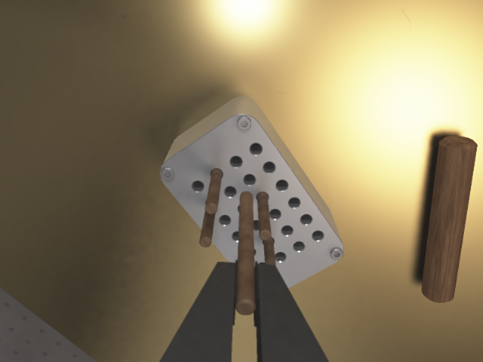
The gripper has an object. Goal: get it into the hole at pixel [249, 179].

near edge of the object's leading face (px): (246, 191)
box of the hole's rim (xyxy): [243, 174, 255, 185]
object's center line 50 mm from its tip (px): (245, 273)
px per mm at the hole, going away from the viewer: 1.9
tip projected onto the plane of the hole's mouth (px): (246, 159)
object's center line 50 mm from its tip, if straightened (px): (246, 272)
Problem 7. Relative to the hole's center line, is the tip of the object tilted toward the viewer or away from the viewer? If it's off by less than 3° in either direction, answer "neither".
neither
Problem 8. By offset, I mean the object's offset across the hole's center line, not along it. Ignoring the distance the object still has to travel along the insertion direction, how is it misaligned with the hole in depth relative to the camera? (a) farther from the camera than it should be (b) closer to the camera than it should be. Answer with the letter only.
b
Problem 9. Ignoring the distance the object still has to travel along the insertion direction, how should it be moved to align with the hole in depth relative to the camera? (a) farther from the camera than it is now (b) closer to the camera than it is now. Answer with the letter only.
a
